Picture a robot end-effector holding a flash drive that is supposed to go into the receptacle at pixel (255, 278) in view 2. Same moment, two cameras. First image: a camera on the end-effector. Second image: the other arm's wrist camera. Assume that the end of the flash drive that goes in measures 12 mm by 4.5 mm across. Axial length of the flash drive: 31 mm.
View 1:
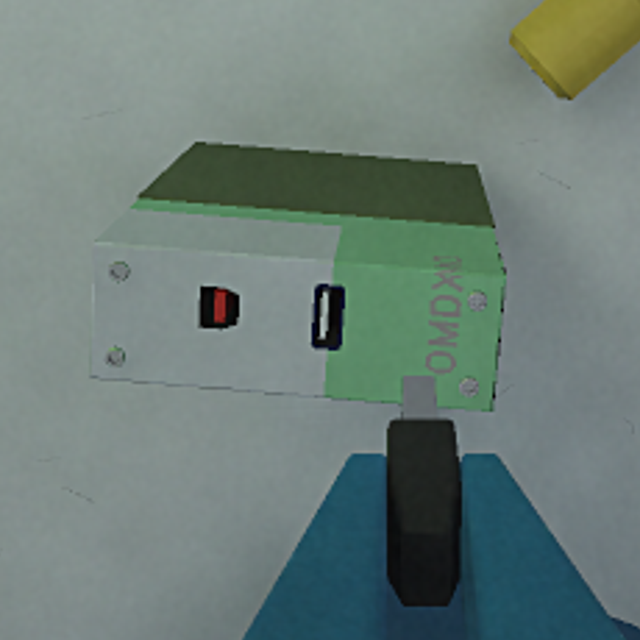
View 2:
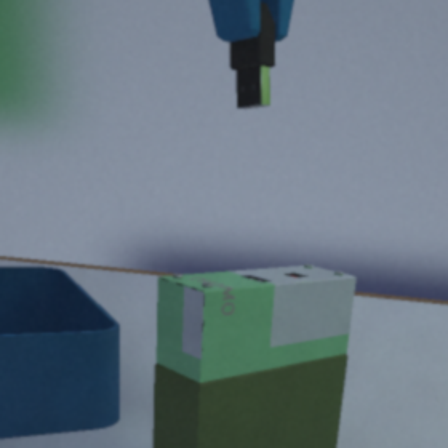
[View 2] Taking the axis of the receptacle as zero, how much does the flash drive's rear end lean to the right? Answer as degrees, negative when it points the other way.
-5
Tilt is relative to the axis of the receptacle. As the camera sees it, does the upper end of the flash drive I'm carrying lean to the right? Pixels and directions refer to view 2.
No
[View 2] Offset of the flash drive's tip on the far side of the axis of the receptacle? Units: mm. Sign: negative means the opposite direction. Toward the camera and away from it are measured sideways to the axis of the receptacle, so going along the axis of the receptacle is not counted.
-19.6
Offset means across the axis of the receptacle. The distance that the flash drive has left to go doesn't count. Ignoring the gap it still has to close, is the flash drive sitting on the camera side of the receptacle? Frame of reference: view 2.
Yes
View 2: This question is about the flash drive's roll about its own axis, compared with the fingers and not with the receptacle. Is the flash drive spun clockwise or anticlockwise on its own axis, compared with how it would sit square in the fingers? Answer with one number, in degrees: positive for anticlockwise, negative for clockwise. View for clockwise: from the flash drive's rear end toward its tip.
0
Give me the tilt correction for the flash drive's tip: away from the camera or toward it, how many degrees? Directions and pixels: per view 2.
Away from the camera, 3°
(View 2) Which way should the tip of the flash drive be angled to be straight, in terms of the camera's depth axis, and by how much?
Away from the camera, 3°
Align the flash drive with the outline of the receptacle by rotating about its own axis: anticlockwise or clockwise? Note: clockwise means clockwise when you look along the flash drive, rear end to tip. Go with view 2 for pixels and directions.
Clockwise
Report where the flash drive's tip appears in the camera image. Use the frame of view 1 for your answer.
(418, 413)
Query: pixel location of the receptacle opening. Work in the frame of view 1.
(328, 317)
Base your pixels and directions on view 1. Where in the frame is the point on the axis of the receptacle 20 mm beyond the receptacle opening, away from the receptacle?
(319, 357)
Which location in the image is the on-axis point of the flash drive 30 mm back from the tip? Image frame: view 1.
(425, 566)
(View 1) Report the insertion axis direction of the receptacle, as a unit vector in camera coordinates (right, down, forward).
[0.02, -0.14, 0.99]
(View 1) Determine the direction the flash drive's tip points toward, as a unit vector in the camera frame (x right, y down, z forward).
[0.00, -0.24, 0.97]
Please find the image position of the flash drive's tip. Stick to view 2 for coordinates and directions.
(253, 107)
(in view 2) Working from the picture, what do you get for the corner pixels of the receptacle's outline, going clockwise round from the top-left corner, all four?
(241, 276), (250, 275), (270, 281), (261, 281)
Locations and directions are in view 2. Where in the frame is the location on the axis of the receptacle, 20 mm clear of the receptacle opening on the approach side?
(259, 227)
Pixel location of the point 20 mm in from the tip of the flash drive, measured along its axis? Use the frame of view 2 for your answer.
(252, 41)
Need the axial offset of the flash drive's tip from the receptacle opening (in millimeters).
61.5 mm
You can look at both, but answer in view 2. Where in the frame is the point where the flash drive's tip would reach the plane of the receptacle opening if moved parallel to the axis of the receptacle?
(242, 287)
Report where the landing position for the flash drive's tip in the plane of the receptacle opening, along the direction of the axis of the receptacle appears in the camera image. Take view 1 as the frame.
(415, 271)
